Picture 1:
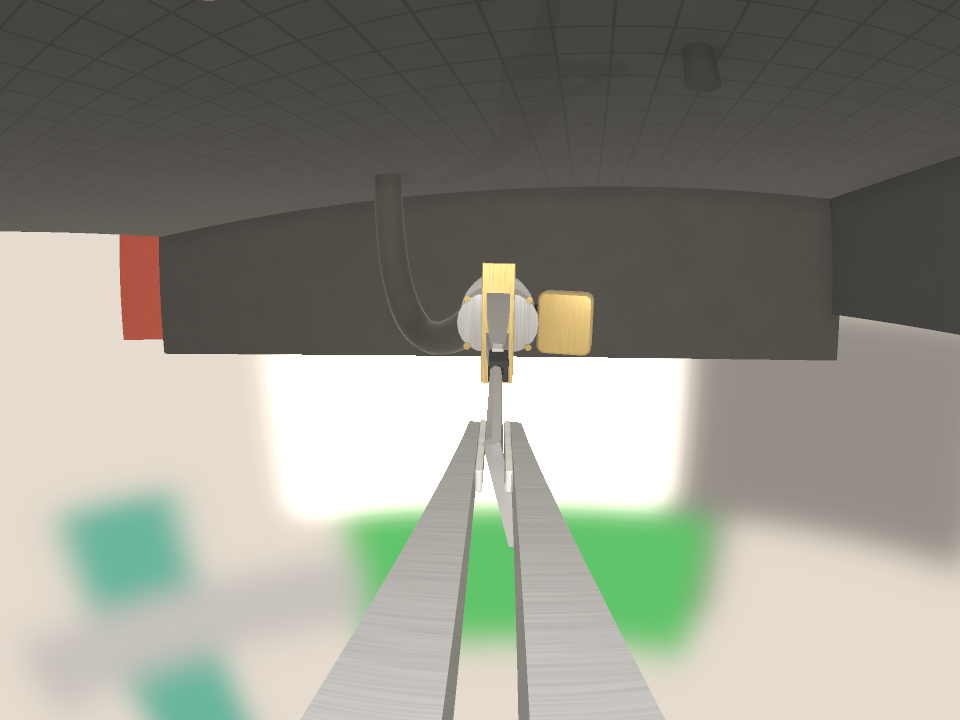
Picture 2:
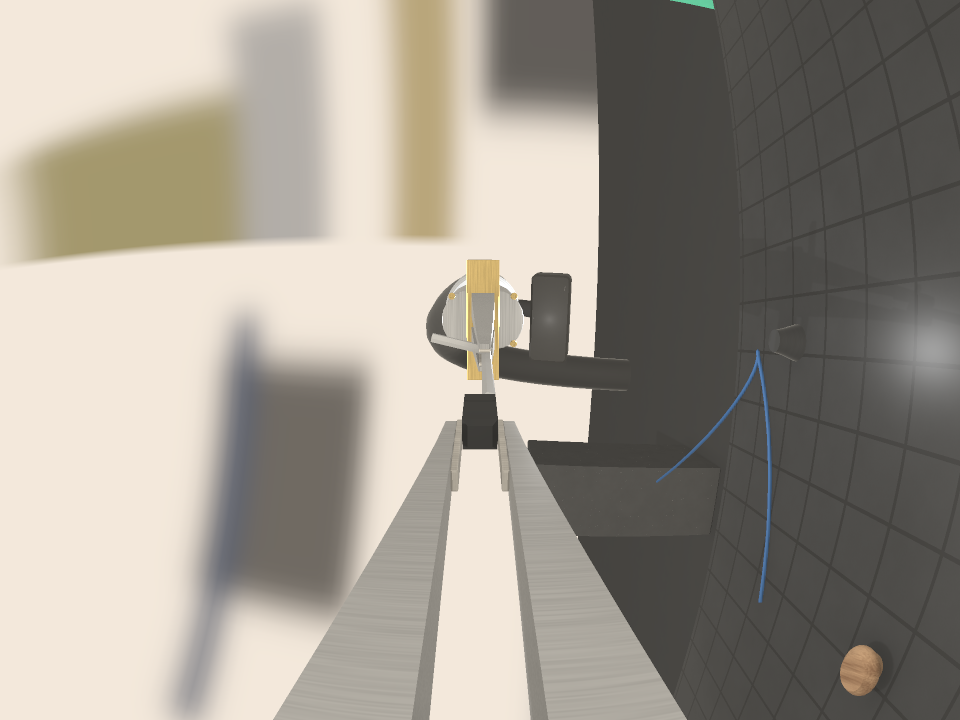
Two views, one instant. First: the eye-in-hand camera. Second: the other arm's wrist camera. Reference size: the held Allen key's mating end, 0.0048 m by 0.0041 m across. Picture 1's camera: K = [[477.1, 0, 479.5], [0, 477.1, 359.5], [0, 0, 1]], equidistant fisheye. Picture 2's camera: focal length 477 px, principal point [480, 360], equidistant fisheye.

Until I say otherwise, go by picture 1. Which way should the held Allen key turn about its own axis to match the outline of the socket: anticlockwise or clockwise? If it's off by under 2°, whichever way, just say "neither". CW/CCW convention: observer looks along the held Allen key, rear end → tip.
clockwise
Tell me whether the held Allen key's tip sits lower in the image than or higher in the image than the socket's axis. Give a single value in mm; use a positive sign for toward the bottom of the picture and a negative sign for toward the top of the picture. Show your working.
Tip at [495, 370], socket at [498, 371]
Gap along the axis ≈ 11.8 mm
Pushed straight in, it lands at [496, 364]
Its miss has a component of 7.0 px toward the top of the picture
Scale that way ≈ 2.3 px/mm
Offset = 7.0 / 2.3 = 3.0 mm
Answer: -3.0
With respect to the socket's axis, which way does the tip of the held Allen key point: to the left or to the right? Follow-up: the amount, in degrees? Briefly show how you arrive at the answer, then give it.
Tip at [495, 370]
50 mm back along its center line: [494, 412]
If it were straight, that would be at [494, 412]
The difference has a component of 0.0 px to the left
At about 3.38 px/mm, that's 0.0 / 3.38 = 0.0 mm
Its rear end leans asin(0.0 / 50) = 0° that way
Answer: 0°
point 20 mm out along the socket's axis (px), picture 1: [498, 384]
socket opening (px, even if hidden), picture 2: [479, 407]
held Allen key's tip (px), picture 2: [489, 398]
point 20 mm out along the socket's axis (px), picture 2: [479, 388]
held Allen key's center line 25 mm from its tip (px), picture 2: [487, 378]
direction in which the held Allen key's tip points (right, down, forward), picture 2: [0.00, 0.22, -0.97]
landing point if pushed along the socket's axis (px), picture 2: [489, 410]
